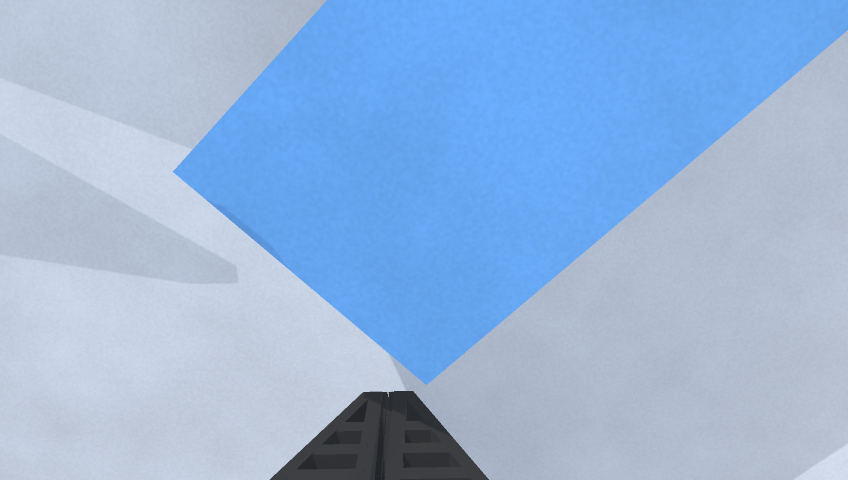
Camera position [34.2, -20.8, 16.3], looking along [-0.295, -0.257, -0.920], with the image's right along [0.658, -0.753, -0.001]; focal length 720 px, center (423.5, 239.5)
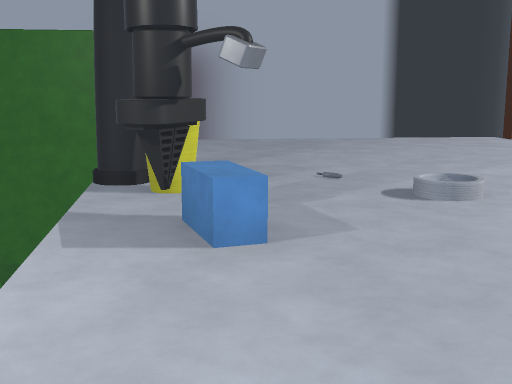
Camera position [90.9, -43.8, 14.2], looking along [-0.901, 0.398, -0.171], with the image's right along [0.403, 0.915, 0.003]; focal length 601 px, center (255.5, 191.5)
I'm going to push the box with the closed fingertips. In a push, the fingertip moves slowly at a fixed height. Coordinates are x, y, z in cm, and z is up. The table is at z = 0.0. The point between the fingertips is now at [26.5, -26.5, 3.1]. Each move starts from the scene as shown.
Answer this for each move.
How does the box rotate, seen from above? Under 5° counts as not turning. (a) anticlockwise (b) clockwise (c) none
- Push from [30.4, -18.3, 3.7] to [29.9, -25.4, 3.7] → a
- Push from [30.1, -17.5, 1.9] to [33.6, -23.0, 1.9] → a
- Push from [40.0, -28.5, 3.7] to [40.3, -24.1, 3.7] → a
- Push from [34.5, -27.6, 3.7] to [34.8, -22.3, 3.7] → b
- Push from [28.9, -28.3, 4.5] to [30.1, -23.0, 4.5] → b
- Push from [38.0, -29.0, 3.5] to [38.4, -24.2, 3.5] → a
